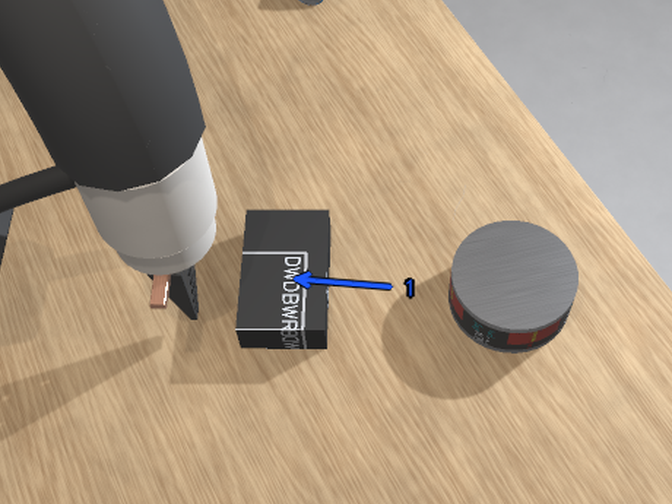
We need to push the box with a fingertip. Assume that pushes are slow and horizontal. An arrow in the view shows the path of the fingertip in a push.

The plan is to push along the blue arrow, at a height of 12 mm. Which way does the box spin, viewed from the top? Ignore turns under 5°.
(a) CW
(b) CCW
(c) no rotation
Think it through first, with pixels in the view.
The push goes from (389, 286) to (296, 279).
In the view, it goes mostly left.
The center of mass is at (285, 278).
The push's line passes through the center of mass.
Pushing left, through the center of mass, slides it with almost no turn.
Answer: c
